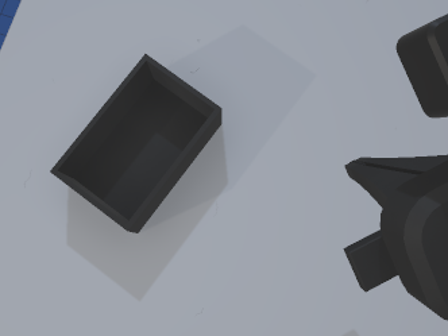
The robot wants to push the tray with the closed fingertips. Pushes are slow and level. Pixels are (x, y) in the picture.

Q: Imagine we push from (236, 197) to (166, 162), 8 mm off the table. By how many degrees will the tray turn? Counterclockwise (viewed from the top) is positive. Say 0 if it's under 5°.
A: 0
